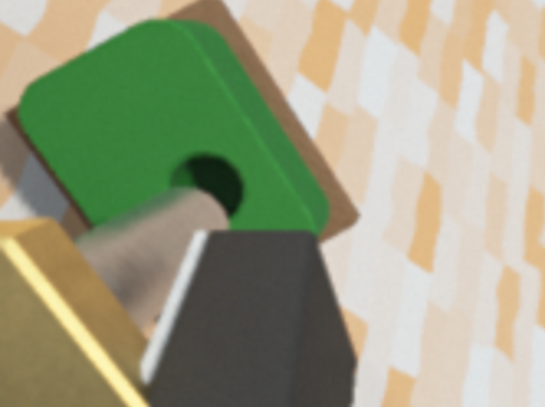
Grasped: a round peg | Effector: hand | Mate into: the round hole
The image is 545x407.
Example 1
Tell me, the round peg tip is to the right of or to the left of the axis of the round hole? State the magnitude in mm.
4.3 mm right

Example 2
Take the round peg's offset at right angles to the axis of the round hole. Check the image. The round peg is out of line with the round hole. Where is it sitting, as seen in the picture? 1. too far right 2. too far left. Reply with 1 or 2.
1
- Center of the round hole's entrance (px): (204, 191)
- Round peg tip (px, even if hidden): (186, 227)
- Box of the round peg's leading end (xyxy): [151, 195, 221, 259]
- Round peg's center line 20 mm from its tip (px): (134, 265)
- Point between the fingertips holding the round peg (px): (89, 302)
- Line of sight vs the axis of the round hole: 17 degrees
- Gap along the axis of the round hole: 26.7 mm
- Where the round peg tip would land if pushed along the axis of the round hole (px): (234, 191)
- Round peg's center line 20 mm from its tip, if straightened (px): (132, 266)
